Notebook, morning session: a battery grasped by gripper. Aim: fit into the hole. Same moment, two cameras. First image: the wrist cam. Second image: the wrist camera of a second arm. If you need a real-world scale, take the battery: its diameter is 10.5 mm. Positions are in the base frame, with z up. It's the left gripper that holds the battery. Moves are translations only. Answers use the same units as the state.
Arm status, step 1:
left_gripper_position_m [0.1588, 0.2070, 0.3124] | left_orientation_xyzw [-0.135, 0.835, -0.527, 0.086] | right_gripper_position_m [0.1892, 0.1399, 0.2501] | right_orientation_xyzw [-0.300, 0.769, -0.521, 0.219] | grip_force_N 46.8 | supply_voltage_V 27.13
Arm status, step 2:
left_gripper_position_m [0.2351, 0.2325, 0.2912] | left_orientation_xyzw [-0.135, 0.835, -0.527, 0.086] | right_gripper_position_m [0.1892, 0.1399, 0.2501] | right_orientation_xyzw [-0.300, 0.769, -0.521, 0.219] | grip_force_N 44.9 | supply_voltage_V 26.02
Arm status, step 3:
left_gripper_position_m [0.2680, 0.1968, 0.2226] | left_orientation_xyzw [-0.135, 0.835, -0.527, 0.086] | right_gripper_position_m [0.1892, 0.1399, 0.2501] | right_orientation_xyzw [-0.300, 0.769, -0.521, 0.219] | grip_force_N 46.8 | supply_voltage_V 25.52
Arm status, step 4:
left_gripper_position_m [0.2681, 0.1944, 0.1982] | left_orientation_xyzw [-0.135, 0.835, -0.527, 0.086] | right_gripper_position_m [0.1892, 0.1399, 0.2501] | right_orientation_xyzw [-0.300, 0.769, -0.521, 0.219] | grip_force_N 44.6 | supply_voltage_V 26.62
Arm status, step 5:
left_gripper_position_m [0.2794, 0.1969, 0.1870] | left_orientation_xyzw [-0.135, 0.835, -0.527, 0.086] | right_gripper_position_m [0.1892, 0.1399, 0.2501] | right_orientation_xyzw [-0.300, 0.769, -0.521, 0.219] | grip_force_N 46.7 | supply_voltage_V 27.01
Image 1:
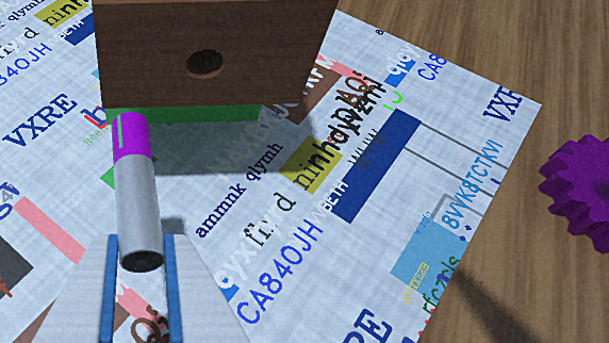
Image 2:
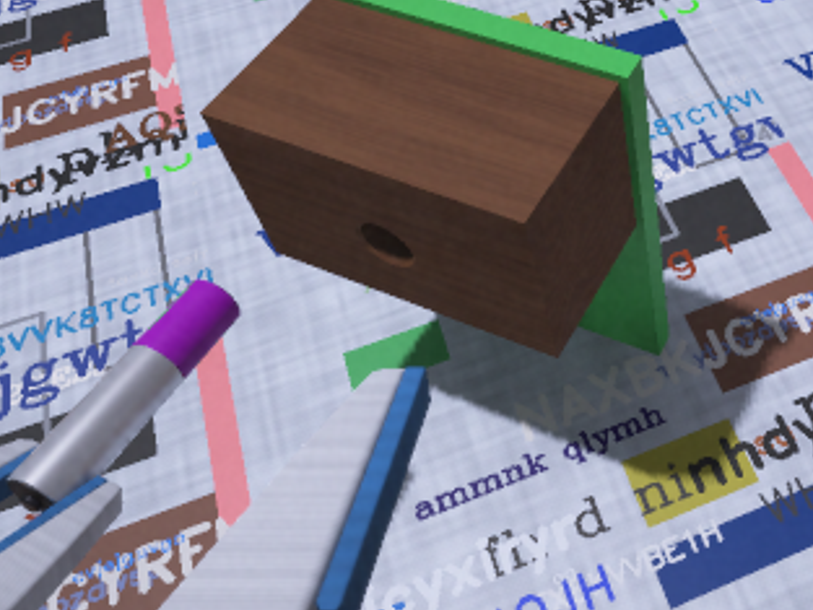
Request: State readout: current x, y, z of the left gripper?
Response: [0.2794, 0.1969, 0.1870]
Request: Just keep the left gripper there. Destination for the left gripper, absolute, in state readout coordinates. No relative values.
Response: [0.2794, 0.1969, 0.1870]
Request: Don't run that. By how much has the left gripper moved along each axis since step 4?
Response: [0.0113, 0.0025, -0.0112]
